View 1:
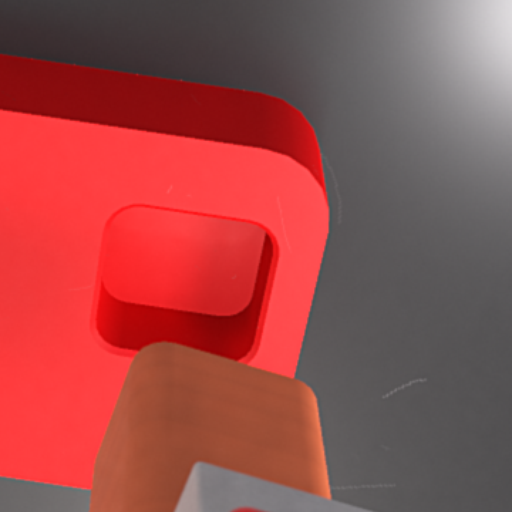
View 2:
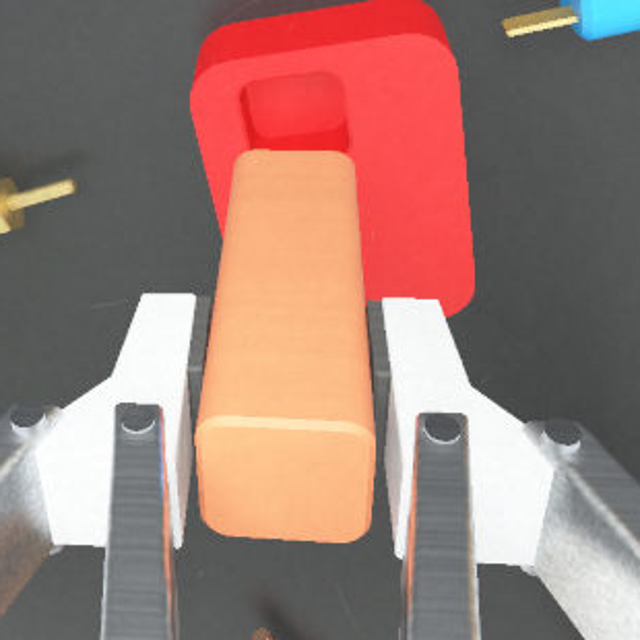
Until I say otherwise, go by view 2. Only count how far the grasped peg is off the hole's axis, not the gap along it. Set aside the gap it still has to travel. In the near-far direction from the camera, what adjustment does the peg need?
Move it farther from the camera.
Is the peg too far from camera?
No
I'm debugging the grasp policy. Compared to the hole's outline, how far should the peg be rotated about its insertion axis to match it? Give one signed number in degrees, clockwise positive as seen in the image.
-9°
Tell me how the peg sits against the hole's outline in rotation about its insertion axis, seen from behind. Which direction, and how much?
Clockwise, 9 degrees
